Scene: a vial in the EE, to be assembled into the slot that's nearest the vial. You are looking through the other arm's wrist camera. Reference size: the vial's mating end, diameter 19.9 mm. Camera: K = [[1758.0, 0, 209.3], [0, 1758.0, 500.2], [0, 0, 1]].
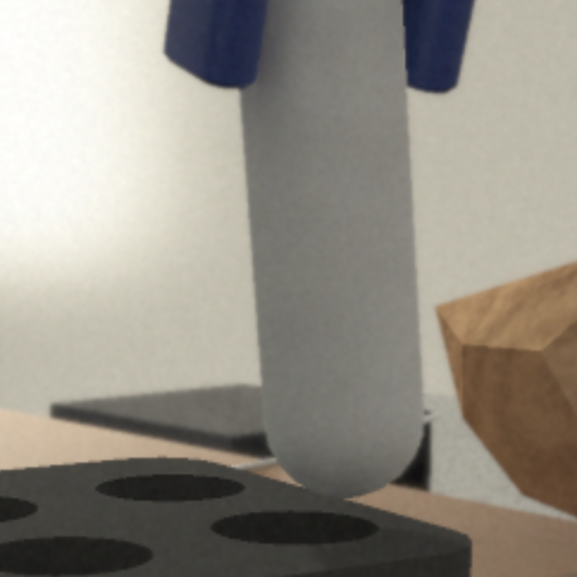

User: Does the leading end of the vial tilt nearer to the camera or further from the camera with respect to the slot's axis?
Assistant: Further
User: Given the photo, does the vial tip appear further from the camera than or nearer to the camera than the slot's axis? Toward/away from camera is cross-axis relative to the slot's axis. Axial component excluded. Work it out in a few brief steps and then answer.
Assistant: Leading end at (348, 494), slot at (294, 527)
Gap along the axis ≈ 3.6 mm
Pushed straight in, it lands at (348, 522)
Its miss has a component of 5.0 px further from the camera
Scale that way ≈ 1.61 px/mm
Offset = 5.0 / 1.61 = 3.1 mm
Answer: Further
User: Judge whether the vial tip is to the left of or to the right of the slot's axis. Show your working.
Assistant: Leading end at (348, 494), slot at (294, 527)
Gap along the axis ≈ 3.6 mm
Pushed straight in, it lands at (348, 522)
Its miss has a component of 54.3 px to the right
Scale that way ≈ 8.04 px/mm
Offset = 54.3 / 8.04 = 6.8 mm
Answer: Right
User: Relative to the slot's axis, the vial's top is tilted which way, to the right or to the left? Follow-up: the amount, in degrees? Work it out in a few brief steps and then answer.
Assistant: Leading end at (348, 494)
50 mm back along its center line: (322, 84)
If it were straight, that would be at (354, 83)
The difference has a component of 32.1 px to the left
At about 8.41 px/mm, that's 32.1 / 8.41 = 3.8 mm
Its top leans asin(3.8 / 50) = 4° that way, so its leading end points to the right
Answer: Left, 4°
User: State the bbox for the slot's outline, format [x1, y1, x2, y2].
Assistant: [210, 510, 378, 544]
